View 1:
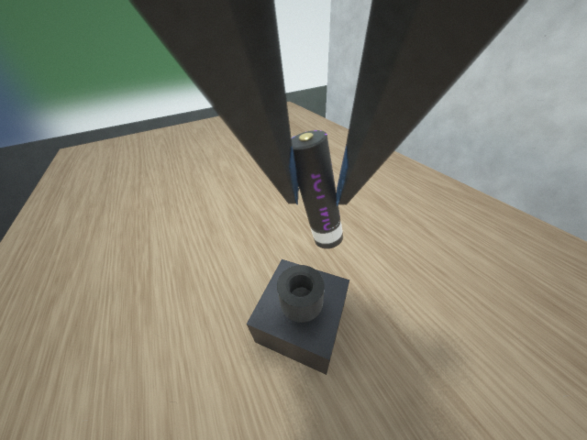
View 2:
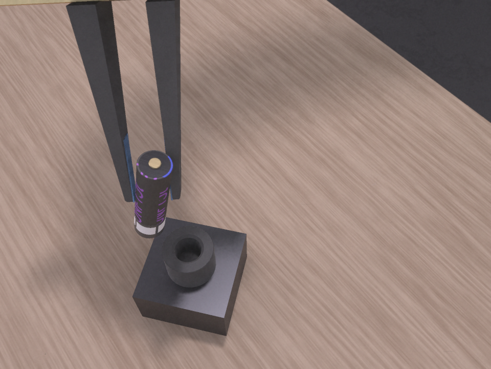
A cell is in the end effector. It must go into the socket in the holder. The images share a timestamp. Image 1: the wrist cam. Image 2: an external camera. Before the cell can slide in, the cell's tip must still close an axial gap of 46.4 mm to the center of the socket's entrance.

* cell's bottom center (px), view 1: [328, 238]
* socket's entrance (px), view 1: [300, 284]
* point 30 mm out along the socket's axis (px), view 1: [299, 260]
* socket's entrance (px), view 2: [187, 248]
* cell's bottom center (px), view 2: [149, 225]
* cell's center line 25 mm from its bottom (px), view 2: [151, 204]
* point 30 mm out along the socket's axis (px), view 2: [182, 227]
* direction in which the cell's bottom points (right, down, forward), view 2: [-0.20, 0.54, 0.82]
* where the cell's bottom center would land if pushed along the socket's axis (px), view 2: [160, 258]
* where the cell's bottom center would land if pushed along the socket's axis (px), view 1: [325, 278]

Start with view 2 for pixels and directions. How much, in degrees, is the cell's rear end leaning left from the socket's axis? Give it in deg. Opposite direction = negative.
-11
